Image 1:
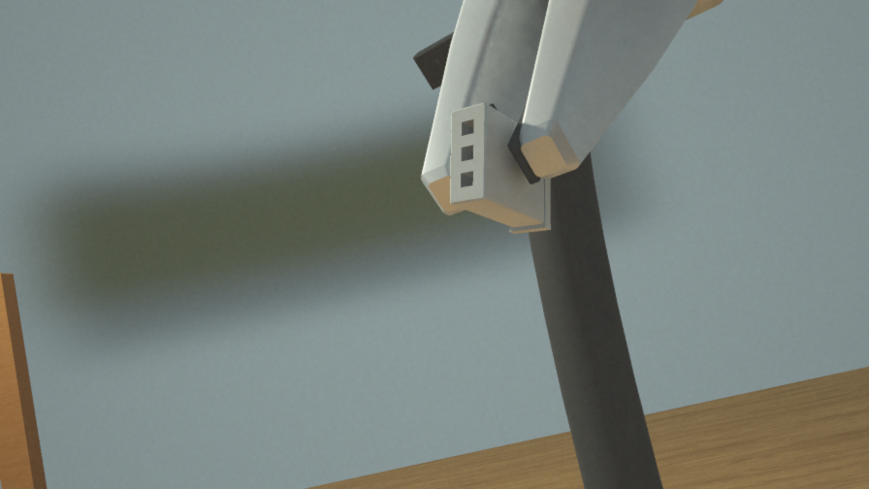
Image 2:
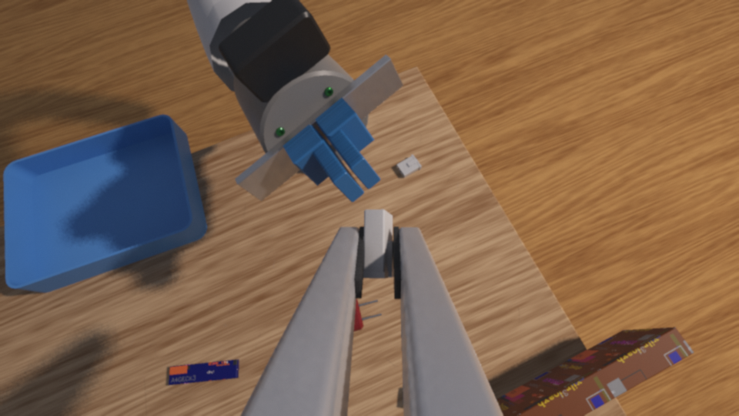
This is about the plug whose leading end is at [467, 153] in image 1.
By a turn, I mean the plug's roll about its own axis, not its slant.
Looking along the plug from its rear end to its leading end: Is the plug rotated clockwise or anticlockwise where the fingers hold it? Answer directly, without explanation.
Anticlockwise
